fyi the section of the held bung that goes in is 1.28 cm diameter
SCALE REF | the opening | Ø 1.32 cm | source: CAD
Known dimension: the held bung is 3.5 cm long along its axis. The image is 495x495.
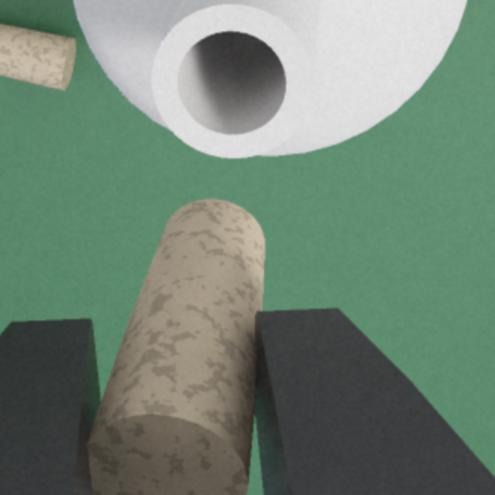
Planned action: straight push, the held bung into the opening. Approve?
Not yet. Swing the held bung's back end 3° towards the camera, pivoting on its leading end. Shift the held bung 0.26 cm left and 1.00 cm towards the camera. Then guide it straight in.
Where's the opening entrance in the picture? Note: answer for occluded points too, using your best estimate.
(231, 84)
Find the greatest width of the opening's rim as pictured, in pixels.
110 px
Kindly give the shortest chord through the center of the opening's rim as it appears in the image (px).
103 px
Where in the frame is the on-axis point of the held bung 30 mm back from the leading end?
(172, 436)
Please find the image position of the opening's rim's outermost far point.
(218, 133)
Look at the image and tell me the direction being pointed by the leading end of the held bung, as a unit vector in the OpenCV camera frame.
[0.18, -0.56, 0.81]
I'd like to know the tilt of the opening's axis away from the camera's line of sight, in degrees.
22°
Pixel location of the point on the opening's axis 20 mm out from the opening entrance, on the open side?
(211, 153)
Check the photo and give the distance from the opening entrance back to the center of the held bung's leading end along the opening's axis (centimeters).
2.06 cm
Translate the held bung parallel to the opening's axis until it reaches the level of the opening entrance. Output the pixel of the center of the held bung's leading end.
(233, 162)
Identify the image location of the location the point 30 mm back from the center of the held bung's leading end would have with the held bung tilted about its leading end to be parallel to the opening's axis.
(171, 421)
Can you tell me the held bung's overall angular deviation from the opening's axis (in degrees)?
3°
